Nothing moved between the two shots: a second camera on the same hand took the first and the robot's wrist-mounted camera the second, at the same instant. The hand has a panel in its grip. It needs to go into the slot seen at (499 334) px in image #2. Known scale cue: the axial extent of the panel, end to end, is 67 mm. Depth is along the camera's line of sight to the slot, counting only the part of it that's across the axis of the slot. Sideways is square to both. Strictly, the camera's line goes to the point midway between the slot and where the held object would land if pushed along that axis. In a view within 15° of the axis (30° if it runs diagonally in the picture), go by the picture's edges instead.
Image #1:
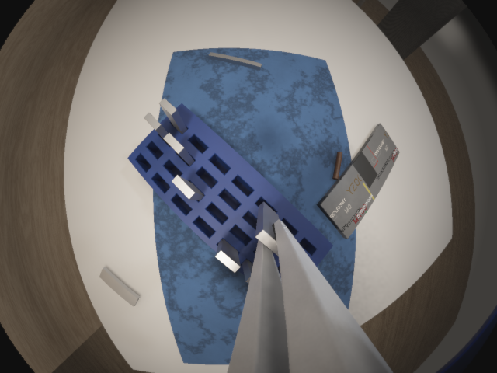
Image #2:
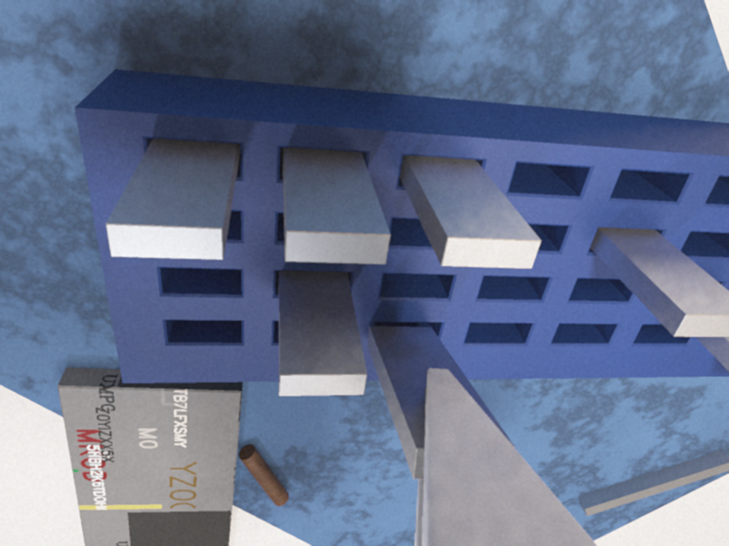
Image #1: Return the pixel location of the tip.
(268, 210)

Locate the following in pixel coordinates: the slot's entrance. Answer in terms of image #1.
(242, 185)

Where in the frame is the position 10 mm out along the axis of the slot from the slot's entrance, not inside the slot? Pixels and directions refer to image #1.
(243, 184)

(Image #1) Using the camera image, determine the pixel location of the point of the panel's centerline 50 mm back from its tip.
(270, 232)

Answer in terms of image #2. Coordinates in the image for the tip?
(399, 336)

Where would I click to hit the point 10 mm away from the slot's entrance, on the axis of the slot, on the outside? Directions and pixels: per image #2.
(510, 355)

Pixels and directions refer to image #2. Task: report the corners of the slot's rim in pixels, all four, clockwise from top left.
(470, 323), (533, 324), (526, 344), (464, 344)

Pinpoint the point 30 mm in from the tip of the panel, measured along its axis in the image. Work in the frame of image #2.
(421, 379)

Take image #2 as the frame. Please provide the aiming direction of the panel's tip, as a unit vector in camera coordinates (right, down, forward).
[-0.13, -0.25, 0.96]

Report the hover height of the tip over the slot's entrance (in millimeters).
2 mm

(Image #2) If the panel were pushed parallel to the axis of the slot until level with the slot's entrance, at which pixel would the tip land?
(398, 331)

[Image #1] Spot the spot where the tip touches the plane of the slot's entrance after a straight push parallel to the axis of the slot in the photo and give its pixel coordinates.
(267, 210)

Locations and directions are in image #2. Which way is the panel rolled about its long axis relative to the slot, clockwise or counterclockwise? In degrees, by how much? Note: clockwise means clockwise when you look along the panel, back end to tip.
0 degrees

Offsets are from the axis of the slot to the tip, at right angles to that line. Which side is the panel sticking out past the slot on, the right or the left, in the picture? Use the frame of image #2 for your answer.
left

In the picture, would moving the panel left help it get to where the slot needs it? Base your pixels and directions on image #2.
No

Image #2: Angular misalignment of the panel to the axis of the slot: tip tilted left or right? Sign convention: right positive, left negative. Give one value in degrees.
-7

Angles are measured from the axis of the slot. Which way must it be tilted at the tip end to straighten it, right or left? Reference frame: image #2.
right

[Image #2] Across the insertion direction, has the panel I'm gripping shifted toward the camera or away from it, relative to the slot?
It has shifted toward the camera.

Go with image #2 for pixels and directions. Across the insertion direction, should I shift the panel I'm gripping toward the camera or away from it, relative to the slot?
I should shift it away from the camera.

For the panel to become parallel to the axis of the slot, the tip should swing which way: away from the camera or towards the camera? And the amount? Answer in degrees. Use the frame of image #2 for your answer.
Towards, 18 degrees

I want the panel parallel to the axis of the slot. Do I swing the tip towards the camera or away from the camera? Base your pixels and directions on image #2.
Towards

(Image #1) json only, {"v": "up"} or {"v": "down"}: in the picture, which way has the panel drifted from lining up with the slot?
{"v": "down"}

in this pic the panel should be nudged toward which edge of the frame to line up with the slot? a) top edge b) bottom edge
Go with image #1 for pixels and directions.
a

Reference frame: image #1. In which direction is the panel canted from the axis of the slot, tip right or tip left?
Right

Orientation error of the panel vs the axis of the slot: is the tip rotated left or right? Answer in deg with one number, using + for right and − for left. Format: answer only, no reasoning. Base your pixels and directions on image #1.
11
